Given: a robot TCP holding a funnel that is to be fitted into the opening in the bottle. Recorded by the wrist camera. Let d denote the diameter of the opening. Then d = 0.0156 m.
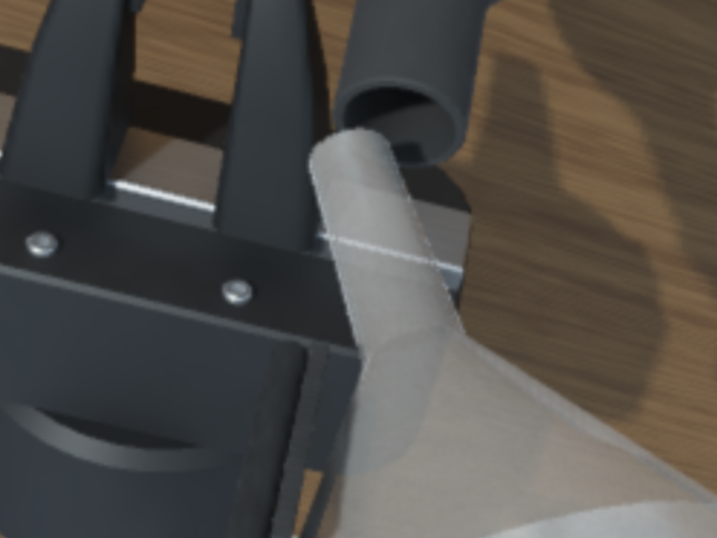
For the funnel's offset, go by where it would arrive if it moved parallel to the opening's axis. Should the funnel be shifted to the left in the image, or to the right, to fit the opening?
It should be shifted to the right.
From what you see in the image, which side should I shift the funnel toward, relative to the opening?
The right
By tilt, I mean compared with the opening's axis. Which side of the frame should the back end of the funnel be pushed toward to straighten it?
Left
